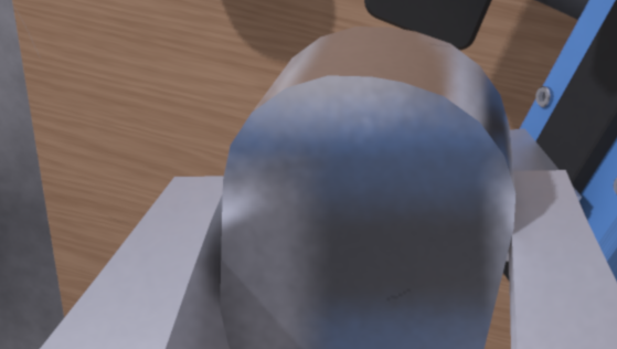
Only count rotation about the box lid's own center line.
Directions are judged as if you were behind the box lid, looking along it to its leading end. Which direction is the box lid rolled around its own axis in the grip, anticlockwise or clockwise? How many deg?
12° clockwise
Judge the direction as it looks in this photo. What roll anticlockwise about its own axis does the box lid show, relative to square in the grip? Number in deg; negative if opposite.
-12
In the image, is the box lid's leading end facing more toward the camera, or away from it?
Away
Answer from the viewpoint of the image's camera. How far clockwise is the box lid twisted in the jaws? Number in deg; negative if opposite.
12
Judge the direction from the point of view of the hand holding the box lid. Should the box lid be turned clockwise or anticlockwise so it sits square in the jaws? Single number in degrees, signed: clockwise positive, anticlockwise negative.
-12
